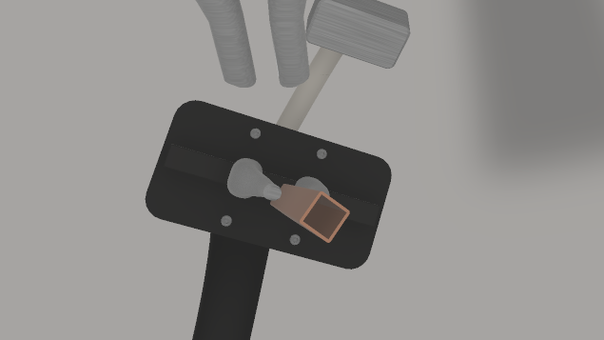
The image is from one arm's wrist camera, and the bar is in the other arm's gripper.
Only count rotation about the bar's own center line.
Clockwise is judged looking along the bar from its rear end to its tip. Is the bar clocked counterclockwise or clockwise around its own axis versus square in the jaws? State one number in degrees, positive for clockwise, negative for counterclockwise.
-19

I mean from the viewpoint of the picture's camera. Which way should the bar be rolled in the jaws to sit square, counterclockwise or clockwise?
Counterclockwise

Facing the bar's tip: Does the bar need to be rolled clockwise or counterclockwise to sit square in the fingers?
Counterclockwise

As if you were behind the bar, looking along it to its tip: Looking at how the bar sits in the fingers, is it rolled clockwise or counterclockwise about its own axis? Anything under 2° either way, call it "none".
Counterclockwise
